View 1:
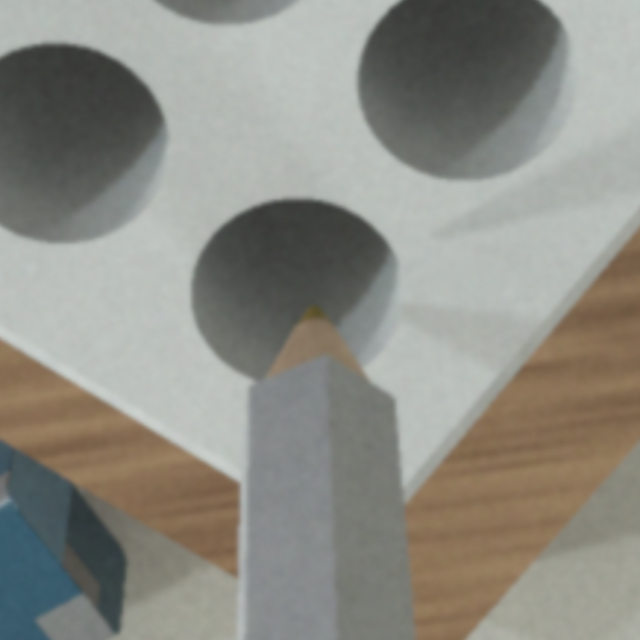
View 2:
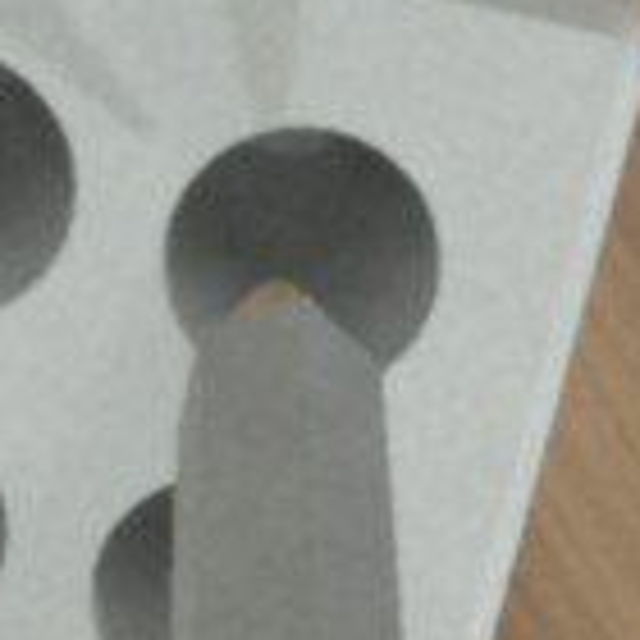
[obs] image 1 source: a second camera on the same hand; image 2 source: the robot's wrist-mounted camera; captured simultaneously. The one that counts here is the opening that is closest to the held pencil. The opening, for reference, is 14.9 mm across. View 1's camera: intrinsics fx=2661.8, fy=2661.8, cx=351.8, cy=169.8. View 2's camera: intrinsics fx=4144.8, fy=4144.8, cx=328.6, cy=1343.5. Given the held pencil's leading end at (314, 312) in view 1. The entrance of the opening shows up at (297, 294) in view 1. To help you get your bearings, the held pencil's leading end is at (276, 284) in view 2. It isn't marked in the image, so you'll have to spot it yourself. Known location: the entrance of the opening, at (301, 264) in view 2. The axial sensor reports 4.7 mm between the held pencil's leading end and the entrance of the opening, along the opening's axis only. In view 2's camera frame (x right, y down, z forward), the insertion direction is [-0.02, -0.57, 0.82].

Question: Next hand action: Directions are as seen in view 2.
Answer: It's lined up and straight, so guide it straight in.
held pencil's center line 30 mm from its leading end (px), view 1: (321, 553)
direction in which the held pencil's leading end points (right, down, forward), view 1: [-0.03, -0.41, 0.91]
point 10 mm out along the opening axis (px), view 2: (304, 333)
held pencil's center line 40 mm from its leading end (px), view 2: (284, 605)
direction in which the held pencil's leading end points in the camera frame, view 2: [-0.02, -0.57, 0.82]
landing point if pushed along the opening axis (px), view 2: (275, 252)
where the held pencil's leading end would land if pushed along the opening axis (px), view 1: (313, 281)
